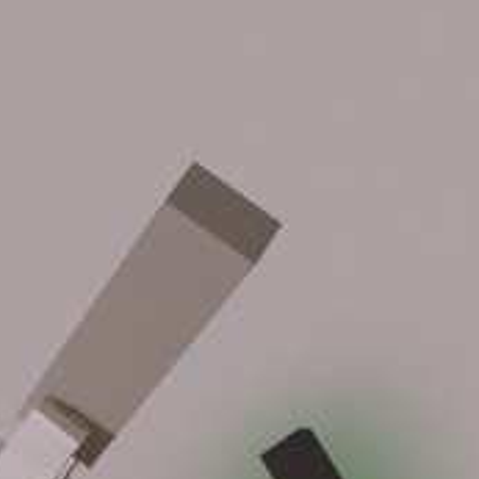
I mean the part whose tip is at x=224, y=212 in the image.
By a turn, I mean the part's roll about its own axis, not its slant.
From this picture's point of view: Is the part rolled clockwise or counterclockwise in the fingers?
counterclockwise

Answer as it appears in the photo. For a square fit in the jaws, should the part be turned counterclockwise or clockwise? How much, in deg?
clockwise, 4.8 degrees

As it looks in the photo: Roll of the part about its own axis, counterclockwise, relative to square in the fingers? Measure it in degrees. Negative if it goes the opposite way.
4.8

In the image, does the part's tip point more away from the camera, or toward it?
toward
